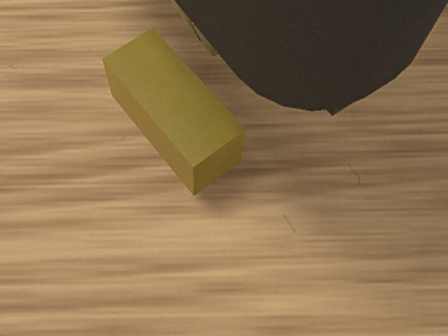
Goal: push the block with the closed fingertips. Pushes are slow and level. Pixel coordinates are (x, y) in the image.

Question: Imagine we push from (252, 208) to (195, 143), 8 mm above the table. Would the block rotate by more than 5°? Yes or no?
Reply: No
